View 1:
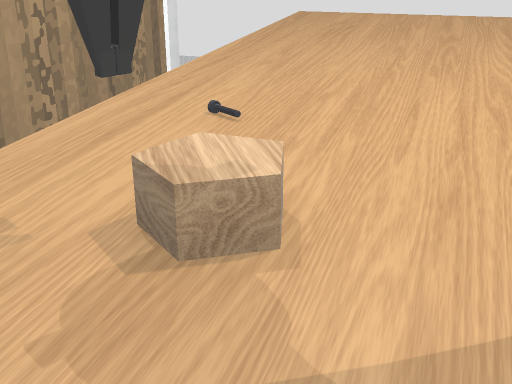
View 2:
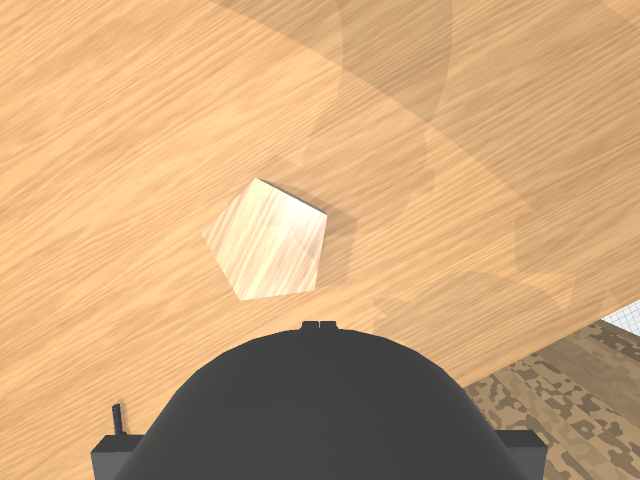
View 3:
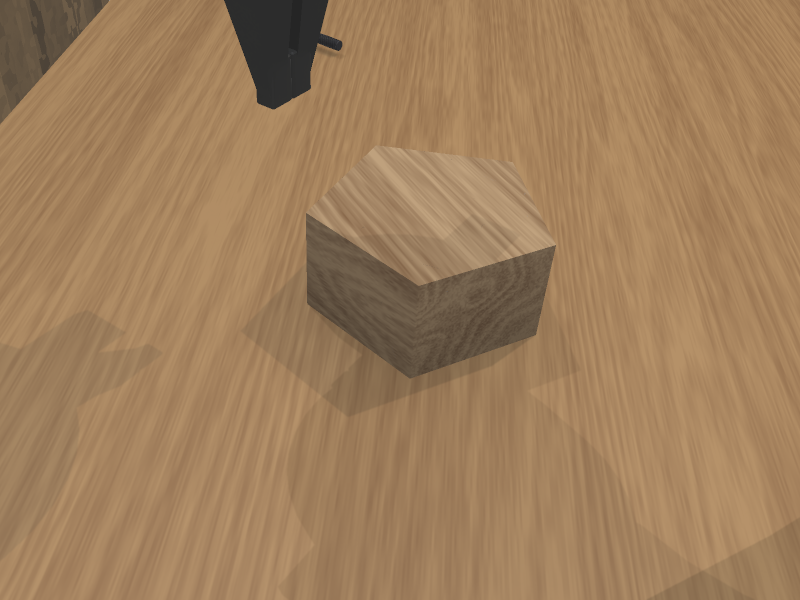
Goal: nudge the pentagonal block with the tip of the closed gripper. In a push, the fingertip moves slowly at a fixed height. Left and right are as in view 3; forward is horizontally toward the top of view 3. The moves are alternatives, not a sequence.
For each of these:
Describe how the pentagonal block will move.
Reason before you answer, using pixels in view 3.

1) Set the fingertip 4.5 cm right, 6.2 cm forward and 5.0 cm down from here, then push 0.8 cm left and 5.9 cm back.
Center of mass: (429, 252)
Path: (416, 145) to (395, 230)
Looking along the push, its line passes 1.2 cm right of the center of mass.
Pushing on the right turns it counterclockwise.
Answer: It slides, and turns counterclockwise by about 35° (seen from above).

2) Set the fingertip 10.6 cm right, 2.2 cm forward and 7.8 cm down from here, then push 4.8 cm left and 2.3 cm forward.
Center of mass: (429, 252)
Path: (568, 268) to (443, 227)
Looking along the push, its line passes 3.7 cm right of the center of mass.
Pushing on the right turns it counterclockwise.
Answer: It slides, and turns counterclockwise by about 40° (seen from above).

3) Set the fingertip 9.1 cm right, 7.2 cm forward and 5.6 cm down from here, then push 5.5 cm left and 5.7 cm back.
Center of mass: (429, 252)
Path: (524, 151) to (393, 224)
Looking along the push, its line passes 1.5 cm right of the center of mass.
Pushing on the right turns it counterclockwise.
Answer: It slides, and turns counterclockwise by about 25° (seen from above).

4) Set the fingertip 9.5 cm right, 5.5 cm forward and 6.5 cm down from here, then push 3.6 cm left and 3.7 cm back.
Center of mass: (429, 252)
Path: (536, 191) to (453, 241)
The line of the push goes through the center of mass.
That leaves almost no lever to turn it.
Answer: It slides along with almost no turn.

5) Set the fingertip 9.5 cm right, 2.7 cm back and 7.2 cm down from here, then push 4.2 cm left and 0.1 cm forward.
Center of mass: (429, 252)
Path: (563, 342) to (441, 334)
Looking along the push, its line passes 3.4 cm left of the center of mass.
Pushing on the left turns it clockwise.
Answer: It slides, and turns clockwise by about 20° (seen from above).

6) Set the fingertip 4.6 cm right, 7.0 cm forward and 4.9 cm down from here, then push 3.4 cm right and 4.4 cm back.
Center of mass: (429, 252)
Path: (418, 131) to (512, 195)
Looking along the push, its line passes 3.5 cm left of the center of mass.
Pushing on the left turns it clockwise.
Answer: It slides, and turns clockwise by about 30° (seen from above).
